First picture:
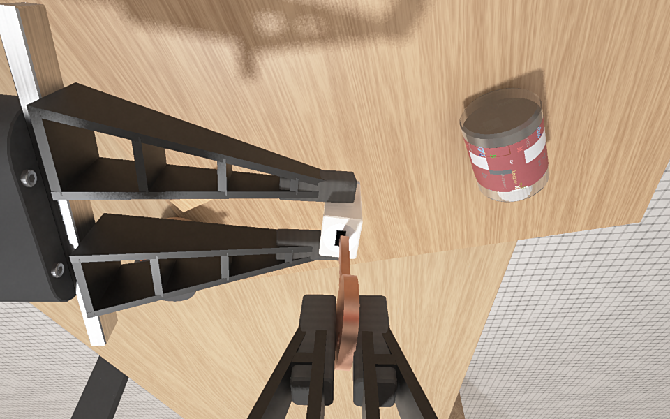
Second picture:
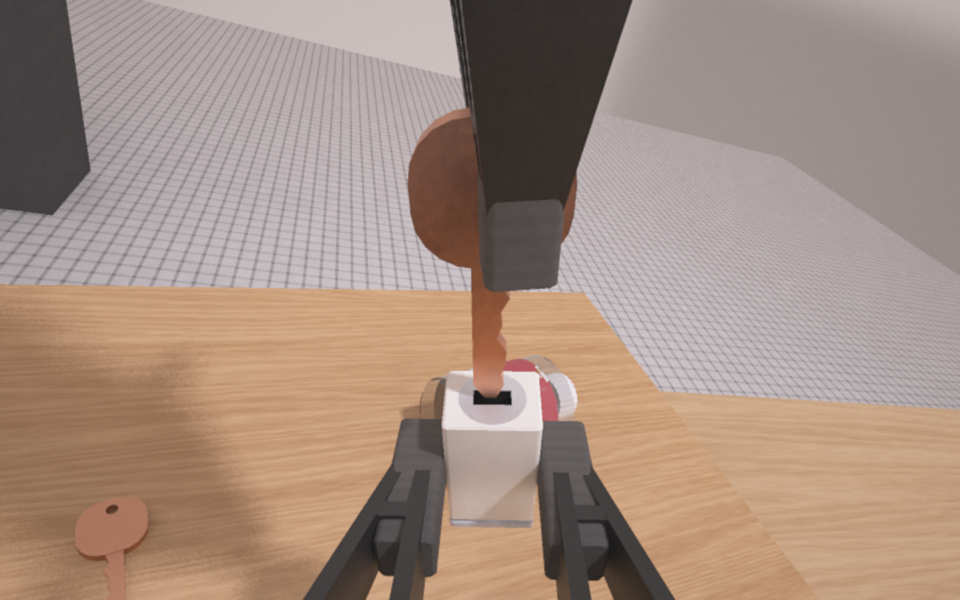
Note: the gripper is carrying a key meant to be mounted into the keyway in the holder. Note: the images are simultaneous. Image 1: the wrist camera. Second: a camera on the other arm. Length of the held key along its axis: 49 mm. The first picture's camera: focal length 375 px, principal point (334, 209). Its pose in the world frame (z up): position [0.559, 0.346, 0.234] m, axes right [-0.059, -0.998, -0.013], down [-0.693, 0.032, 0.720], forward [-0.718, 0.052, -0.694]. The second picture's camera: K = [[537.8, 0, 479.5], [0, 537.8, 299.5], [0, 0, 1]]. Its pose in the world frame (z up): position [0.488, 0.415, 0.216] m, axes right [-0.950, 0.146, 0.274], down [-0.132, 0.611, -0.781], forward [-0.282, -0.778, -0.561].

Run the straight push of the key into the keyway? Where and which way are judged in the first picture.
Not yet. Shift the key 1.2 mm left. Then guide it straight in.
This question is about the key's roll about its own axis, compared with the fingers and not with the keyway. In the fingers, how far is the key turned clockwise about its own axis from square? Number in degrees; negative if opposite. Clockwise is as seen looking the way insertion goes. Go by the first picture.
7
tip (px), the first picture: (343, 238)
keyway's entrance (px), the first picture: (340, 238)
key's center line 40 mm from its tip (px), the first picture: (345, 325)
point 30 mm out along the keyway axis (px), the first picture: (338, 298)
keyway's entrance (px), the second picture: (492, 397)
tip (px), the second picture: (490, 392)
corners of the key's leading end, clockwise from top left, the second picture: (485, 386), (495, 386), (495, 397), (485, 397)
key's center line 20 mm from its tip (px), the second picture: (491, 302)
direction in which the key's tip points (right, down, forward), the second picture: [0.01, 0.80, 0.60]
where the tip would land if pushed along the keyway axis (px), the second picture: (490, 392)
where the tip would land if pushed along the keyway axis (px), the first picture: (343, 238)
